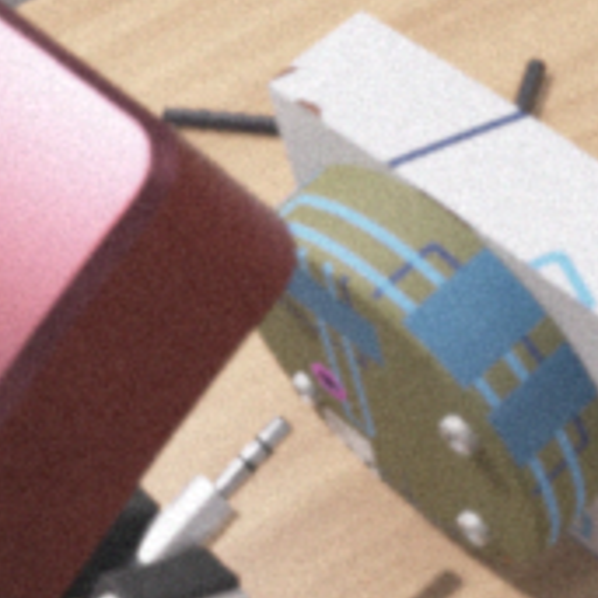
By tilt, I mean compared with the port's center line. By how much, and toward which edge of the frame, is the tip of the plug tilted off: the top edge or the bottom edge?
3° toward the top edge

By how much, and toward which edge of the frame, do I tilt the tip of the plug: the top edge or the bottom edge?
3° toward the bottom edge

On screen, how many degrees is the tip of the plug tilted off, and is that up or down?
3°, up
